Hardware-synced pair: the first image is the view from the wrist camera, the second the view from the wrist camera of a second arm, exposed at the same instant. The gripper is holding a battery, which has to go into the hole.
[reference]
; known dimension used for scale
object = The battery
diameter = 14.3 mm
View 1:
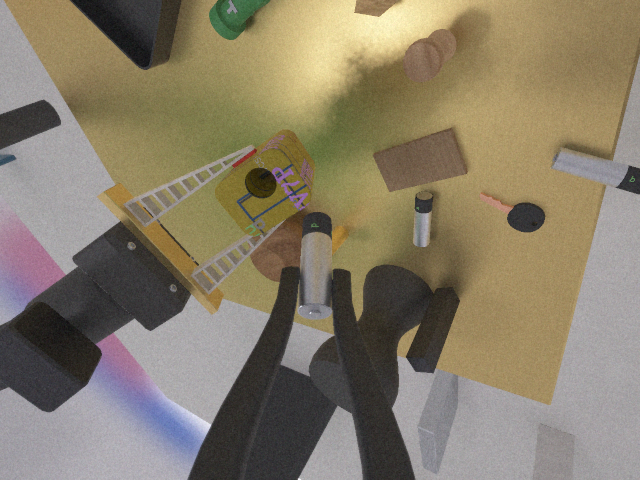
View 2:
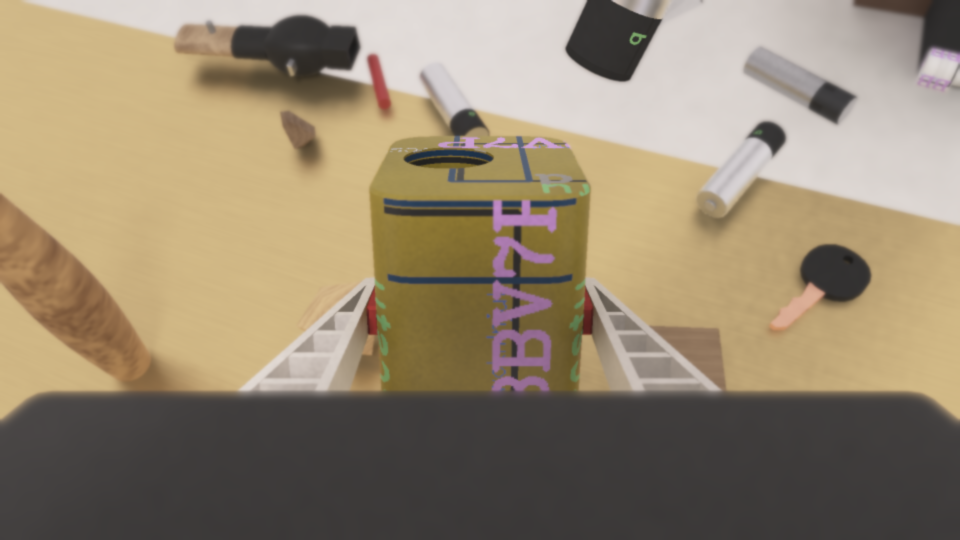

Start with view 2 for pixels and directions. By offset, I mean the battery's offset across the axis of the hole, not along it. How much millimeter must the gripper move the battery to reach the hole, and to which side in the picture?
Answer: 28 mm to the left

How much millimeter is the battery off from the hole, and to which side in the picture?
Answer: 28 mm to the right

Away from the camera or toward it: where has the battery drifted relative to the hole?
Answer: Away from it

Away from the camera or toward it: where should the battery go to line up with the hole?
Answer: Toward it

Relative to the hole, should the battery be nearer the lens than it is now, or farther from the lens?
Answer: Nearer

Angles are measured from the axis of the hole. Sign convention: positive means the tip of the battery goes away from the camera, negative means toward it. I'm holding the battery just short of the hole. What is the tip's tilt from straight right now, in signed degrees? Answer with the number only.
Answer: 13

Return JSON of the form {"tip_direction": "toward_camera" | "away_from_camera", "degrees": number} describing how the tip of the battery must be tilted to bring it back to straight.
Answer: {"tip_direction": "toward_camera", "degrees": 13}

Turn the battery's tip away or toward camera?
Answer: toward

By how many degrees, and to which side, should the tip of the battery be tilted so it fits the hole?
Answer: 22° to the right
